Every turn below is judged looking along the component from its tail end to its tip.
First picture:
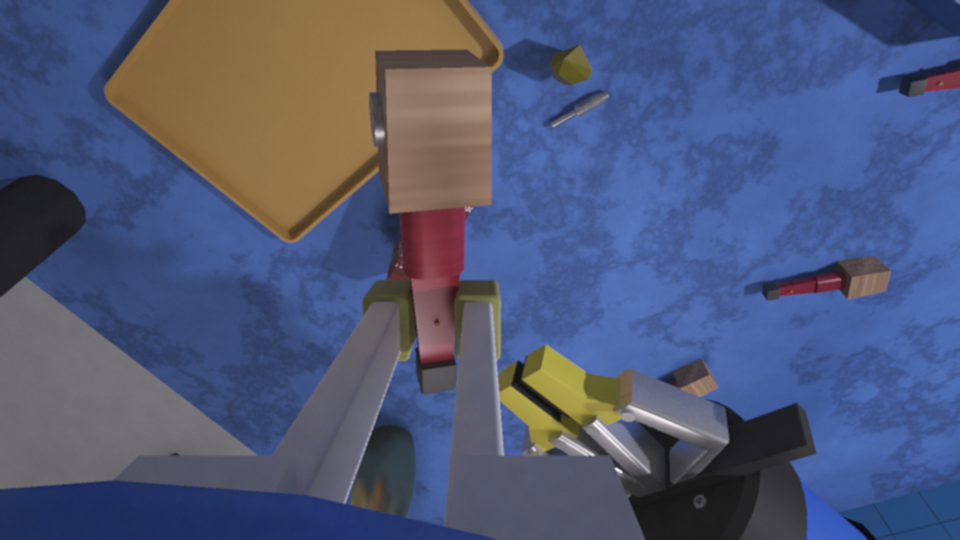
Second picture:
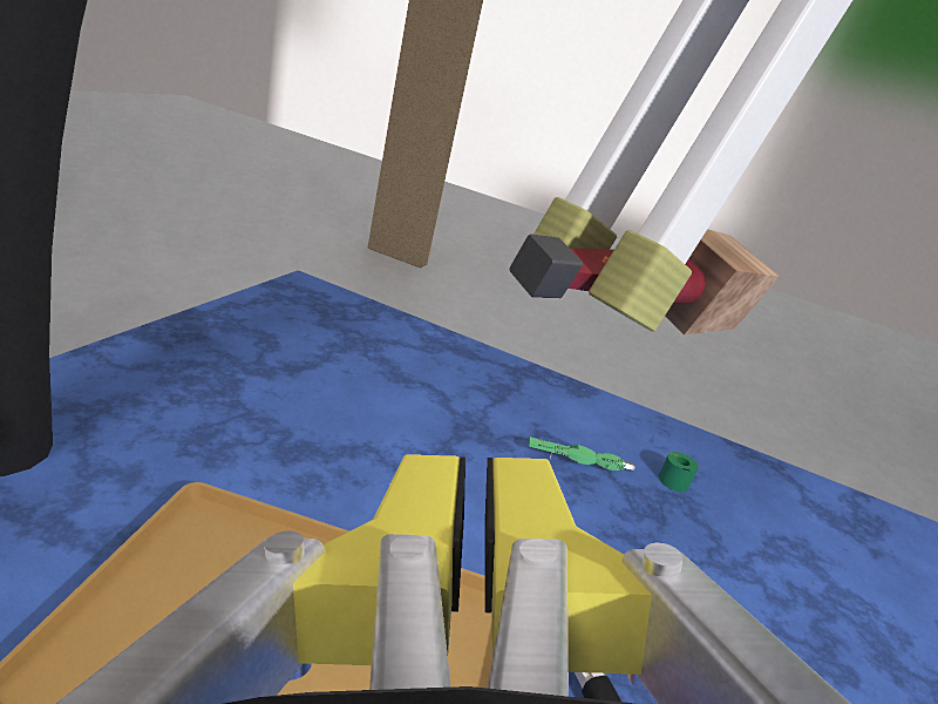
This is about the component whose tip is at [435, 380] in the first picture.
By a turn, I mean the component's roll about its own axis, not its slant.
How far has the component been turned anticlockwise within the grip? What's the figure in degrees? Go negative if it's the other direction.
14.7
